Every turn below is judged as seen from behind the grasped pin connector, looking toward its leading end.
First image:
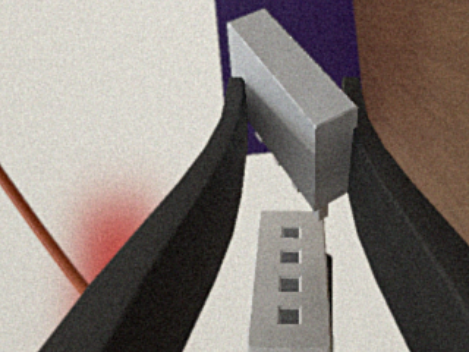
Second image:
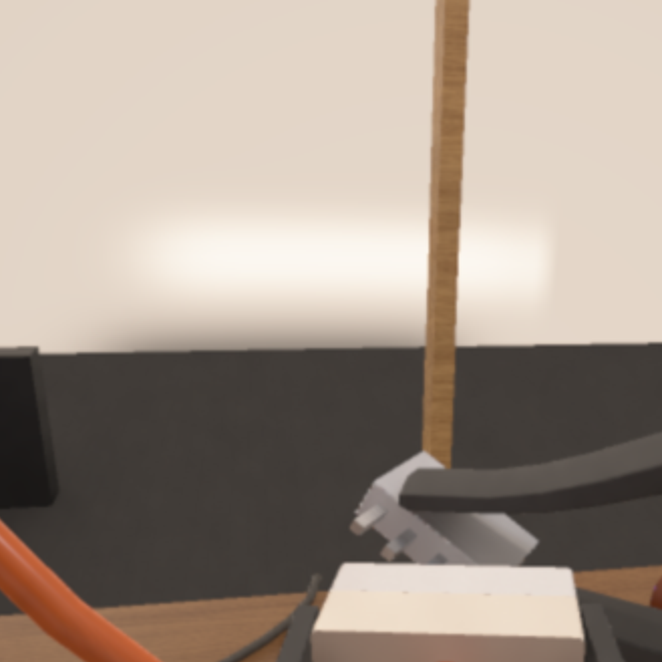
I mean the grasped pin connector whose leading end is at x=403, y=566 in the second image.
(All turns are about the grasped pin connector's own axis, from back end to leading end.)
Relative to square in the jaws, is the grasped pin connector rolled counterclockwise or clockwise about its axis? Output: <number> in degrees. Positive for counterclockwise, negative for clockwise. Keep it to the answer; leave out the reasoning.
+32
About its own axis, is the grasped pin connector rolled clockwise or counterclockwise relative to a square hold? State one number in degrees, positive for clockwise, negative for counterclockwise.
-32
